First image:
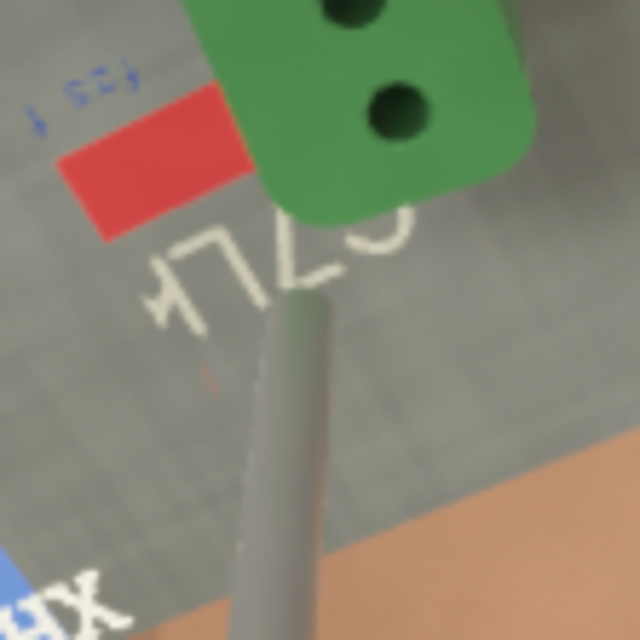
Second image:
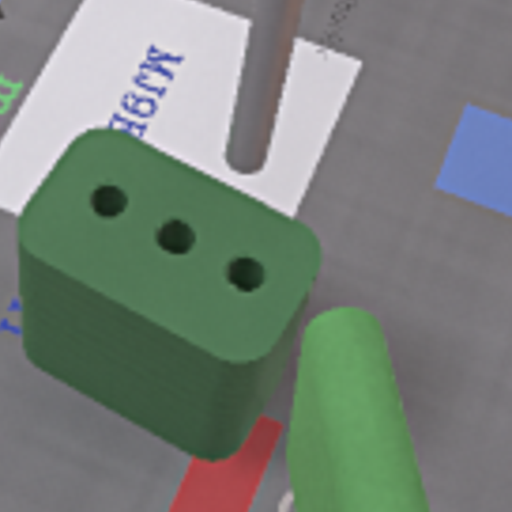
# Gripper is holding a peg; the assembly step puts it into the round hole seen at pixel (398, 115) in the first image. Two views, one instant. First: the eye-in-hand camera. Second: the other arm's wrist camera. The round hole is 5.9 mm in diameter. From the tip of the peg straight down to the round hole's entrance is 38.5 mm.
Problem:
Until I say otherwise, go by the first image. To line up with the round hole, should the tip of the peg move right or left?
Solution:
right
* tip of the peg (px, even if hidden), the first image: (302, 312)
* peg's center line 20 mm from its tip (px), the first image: (288, 453)
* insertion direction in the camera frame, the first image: [0.00, -0.63, 0.78]
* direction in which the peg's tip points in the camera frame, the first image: [0.00, -0.63, 0.78]
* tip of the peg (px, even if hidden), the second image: (244, 159)
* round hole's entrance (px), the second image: (246, 272)
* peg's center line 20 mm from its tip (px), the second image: (266, 61)
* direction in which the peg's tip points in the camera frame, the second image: [-0.01, 0.49, 0.87]
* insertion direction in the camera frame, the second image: [-0.01, 0.49, 0.87]
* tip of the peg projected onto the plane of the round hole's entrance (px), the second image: (213, 301)
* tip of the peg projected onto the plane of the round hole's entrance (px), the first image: (321, 121)
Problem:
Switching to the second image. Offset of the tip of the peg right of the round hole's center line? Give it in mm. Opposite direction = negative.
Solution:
-4
